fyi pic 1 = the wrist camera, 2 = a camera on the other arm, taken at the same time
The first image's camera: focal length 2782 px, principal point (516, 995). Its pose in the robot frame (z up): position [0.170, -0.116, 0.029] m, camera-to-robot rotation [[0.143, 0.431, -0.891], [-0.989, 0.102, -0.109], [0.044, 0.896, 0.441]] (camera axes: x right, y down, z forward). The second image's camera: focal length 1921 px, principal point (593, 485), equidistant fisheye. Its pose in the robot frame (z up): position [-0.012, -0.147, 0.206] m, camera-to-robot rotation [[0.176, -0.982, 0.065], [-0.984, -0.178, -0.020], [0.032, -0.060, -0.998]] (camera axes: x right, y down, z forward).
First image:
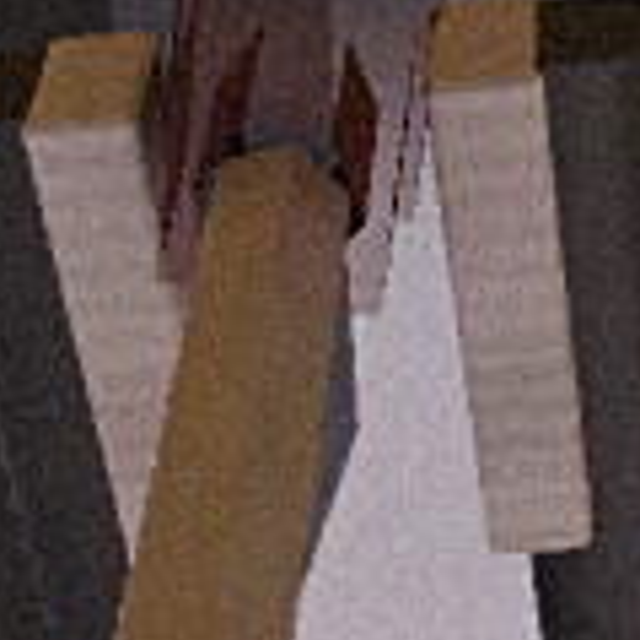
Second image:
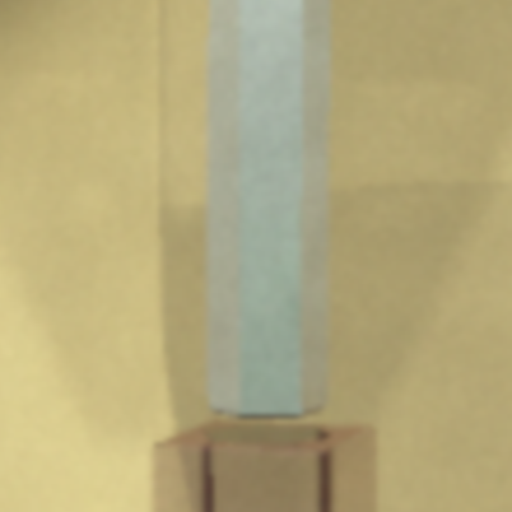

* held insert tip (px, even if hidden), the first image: (277, 212)
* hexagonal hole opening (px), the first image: (279, 208)
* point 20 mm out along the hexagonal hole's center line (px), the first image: (251, 367)
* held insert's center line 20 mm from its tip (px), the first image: (249, 372)
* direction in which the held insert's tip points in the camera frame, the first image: [0.01, -0.65, 0.76]
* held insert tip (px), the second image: (268, 411)
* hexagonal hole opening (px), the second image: (266, 434)
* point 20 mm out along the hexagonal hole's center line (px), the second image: (265, 172)
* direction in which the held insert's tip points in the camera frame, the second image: [-0.02, 0.98, 0.18]
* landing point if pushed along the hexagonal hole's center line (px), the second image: (268, 433)
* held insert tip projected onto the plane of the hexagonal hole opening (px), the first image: (279, 199)
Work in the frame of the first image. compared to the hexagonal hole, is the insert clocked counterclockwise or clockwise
counterclockwise
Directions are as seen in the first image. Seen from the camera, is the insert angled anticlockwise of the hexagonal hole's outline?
Yes
